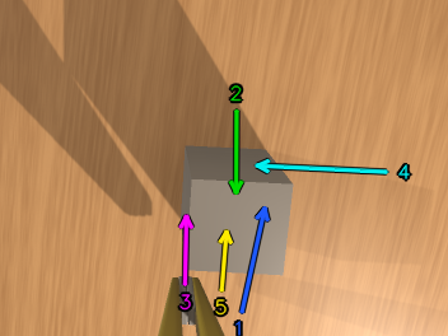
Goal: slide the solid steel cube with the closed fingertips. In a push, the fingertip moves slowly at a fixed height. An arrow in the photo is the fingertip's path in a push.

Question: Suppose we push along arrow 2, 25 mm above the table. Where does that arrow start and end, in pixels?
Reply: From (236, 111) to (236, 192)

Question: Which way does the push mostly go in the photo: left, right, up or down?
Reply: down

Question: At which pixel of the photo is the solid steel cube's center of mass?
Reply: (229, 204)

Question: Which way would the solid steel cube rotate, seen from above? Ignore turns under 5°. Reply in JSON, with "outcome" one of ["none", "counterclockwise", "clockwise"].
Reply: {"outcome": "none"}
